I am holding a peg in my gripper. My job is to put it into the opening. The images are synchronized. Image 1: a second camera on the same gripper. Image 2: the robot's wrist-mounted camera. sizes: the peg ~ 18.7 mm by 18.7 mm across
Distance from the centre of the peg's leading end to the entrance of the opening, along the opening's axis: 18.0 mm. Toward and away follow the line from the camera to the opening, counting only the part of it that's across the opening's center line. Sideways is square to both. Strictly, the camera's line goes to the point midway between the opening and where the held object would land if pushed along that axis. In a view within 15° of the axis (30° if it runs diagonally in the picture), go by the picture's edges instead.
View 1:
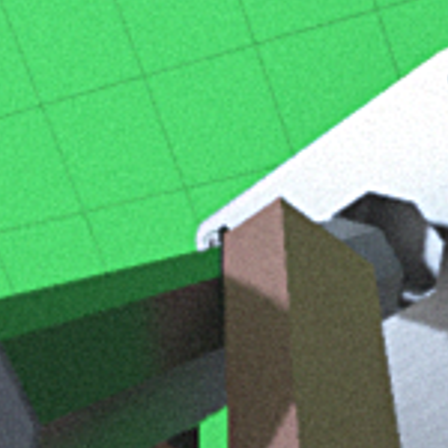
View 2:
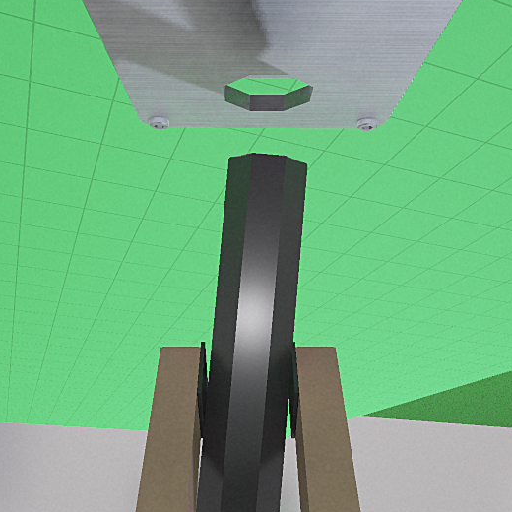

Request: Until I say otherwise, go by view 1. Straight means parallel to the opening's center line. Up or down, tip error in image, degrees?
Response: Down 3°
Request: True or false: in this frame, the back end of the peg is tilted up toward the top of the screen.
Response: True
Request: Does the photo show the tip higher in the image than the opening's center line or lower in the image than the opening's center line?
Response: Lower
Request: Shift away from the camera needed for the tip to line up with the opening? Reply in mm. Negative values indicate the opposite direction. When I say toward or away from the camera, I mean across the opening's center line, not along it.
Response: 0
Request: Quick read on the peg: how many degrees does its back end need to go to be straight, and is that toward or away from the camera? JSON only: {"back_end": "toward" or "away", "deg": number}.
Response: {"back_end": "away", "deg": 5}
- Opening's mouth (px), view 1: (381, 252)
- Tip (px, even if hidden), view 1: (347, 276)
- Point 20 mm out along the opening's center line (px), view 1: (339, 275)
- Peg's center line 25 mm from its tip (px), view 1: (290, 298)
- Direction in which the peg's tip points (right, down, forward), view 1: [0.44, 0.00, 0.90]
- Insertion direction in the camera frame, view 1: [0.48, -0.08, 0.87]
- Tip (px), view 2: (267, 164)
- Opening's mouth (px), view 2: (267, 94)
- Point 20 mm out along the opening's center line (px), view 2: (267, 173)
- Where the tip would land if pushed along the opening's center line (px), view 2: (268, 92)
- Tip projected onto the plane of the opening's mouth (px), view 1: (384, 256)
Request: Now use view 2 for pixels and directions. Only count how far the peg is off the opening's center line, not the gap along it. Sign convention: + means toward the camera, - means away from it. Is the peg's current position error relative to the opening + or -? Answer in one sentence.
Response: The error is +.
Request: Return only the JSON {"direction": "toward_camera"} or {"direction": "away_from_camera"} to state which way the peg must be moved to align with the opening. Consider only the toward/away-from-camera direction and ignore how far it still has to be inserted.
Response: {"direction": "away_from_camera"}
